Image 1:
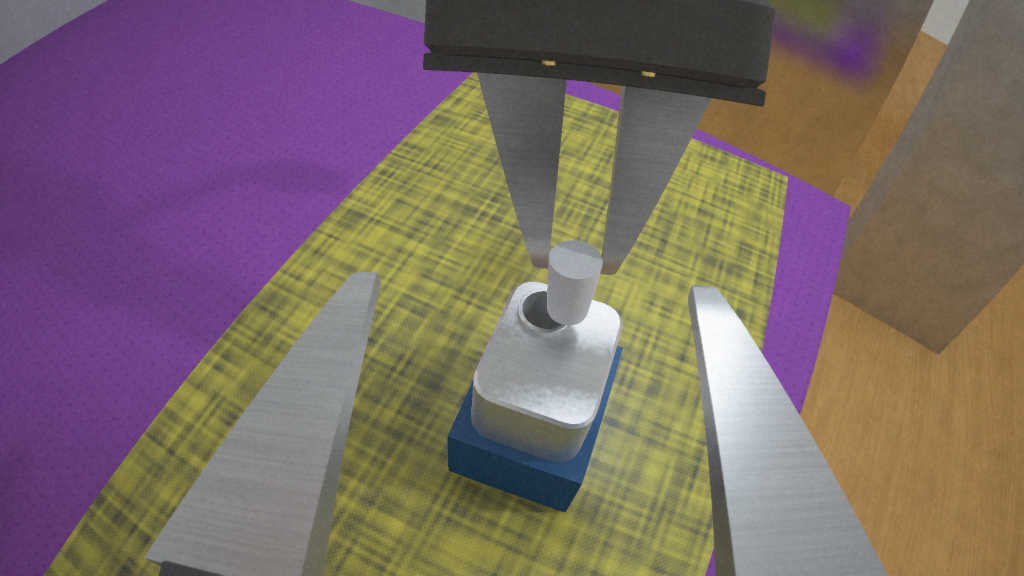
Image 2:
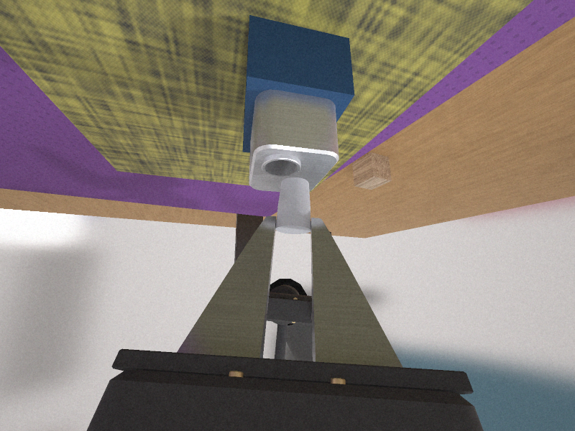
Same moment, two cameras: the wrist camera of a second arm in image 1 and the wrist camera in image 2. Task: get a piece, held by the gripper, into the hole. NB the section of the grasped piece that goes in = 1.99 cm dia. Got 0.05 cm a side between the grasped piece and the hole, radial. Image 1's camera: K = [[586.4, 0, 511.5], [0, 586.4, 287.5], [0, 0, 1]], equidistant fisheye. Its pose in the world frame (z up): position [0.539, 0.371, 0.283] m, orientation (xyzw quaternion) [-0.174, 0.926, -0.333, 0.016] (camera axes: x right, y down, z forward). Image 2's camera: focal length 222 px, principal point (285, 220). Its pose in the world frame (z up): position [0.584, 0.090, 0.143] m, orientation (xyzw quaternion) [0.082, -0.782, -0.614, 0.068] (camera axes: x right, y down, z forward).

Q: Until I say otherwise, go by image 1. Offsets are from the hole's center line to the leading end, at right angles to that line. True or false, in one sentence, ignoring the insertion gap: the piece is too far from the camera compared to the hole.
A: False, it is not too far from the camera.
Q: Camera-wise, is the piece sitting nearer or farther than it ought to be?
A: nearer
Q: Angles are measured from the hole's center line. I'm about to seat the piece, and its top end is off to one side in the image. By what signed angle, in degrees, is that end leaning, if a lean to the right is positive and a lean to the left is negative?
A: -3°
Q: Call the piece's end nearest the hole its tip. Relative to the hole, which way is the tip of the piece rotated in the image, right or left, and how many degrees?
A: Right, 3 degrees
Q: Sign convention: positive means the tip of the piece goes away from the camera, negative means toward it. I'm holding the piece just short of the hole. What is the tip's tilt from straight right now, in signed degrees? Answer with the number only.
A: -2
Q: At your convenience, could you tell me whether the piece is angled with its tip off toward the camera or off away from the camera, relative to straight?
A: Toward
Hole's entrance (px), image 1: (545, 309)
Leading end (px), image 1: (567, 309)
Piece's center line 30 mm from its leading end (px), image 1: (575, 260)
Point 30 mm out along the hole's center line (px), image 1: (555, 265)
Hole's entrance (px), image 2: (281, 168)
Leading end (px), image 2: (295, 183)
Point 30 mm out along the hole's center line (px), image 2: (281, 214)
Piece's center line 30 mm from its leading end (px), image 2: (293, 229)
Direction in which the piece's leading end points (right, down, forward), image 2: [0.05, -0.96, 0.28]
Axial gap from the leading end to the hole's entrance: 8.4 mm
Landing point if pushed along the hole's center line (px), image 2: (294, 171)
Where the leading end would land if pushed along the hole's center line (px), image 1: (564, 320)
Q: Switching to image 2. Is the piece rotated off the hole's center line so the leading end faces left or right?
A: Right
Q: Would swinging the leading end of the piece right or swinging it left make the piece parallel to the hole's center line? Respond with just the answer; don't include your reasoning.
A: Left
